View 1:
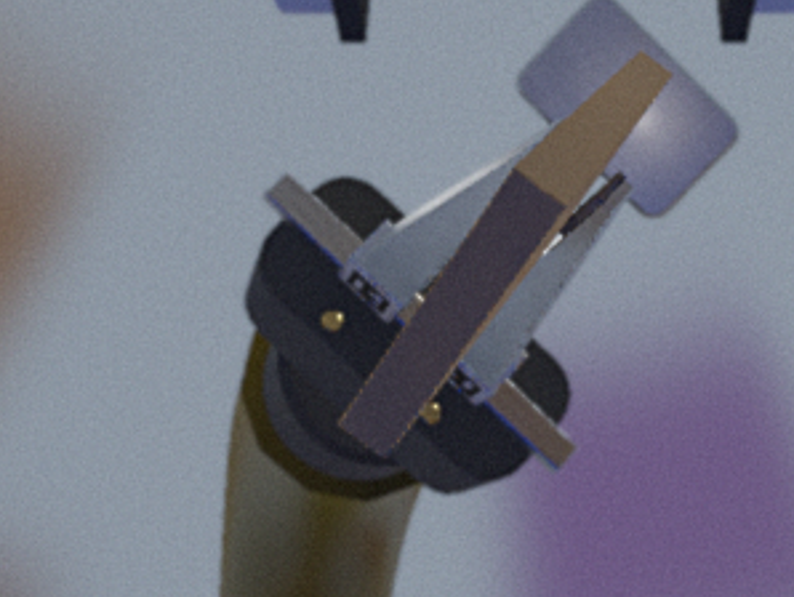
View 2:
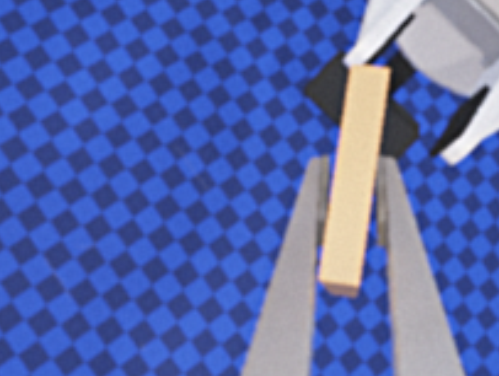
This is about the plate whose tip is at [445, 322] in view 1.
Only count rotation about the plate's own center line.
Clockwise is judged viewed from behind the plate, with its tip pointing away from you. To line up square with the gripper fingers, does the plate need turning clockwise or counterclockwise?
counterclockwise

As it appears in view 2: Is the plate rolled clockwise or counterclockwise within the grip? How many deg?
clockwise, 8°

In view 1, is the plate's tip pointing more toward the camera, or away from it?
toward

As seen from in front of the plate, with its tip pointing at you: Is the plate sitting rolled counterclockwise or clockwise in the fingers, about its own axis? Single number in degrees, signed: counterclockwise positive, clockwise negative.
+8
